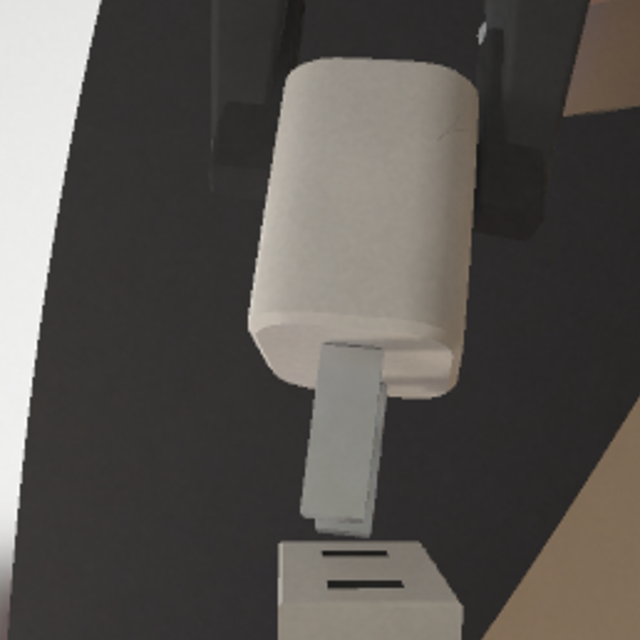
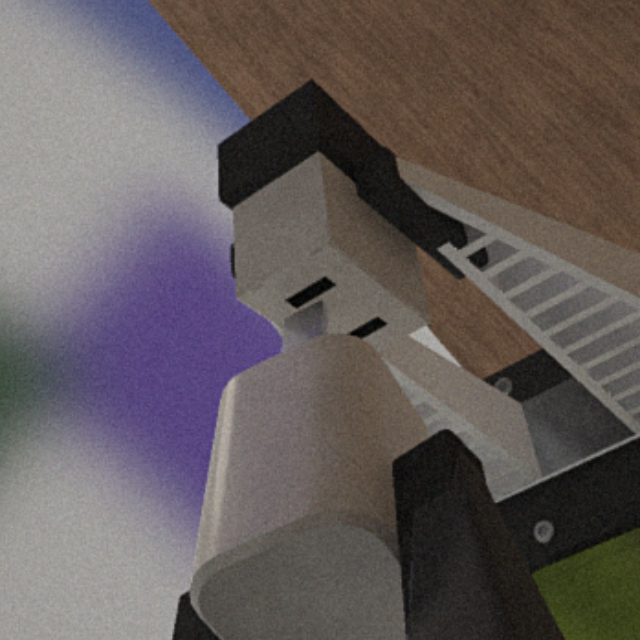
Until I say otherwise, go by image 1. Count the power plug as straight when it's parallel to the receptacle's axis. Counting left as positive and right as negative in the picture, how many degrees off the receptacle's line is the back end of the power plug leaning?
-5.9°
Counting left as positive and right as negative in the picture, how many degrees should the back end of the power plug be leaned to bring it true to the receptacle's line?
5.9°
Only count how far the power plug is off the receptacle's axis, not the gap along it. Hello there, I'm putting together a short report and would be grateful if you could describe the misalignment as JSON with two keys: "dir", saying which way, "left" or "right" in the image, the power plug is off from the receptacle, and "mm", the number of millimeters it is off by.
{"dir": "left", "mm": 2.4}
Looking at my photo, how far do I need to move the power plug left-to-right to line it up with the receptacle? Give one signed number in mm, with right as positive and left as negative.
+2.4 mm
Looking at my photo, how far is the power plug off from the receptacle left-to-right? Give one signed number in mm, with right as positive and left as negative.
-2.4 mm
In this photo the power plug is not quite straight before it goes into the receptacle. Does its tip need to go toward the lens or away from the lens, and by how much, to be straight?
Away from the lens, 18.5°
